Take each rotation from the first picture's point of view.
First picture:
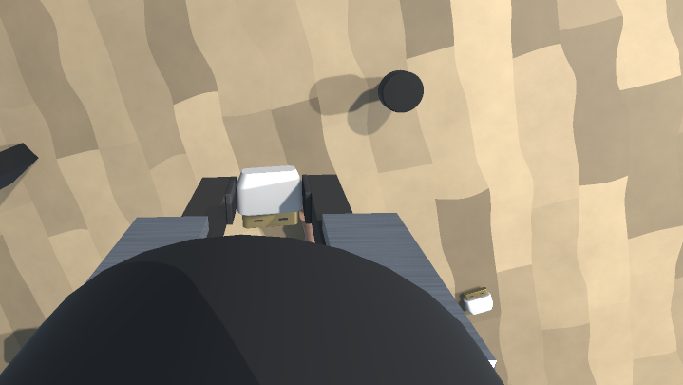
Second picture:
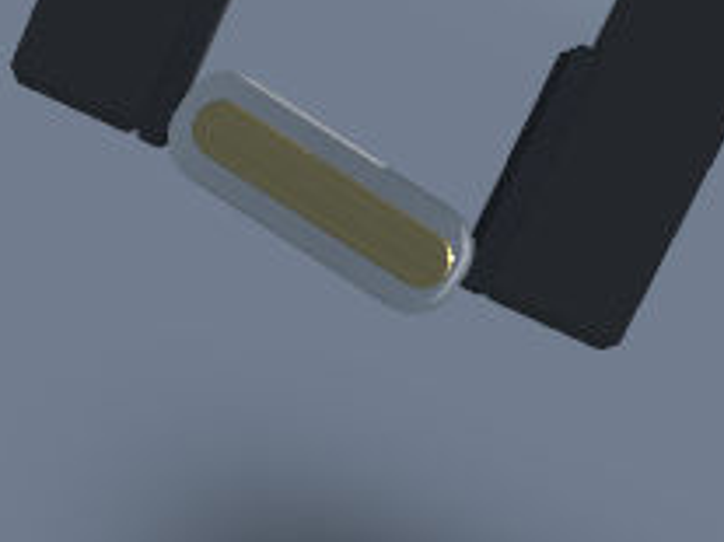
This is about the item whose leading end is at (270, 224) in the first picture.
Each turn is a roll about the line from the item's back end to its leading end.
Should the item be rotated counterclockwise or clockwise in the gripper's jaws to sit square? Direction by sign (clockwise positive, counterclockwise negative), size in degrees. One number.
8
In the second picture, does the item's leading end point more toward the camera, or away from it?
toward
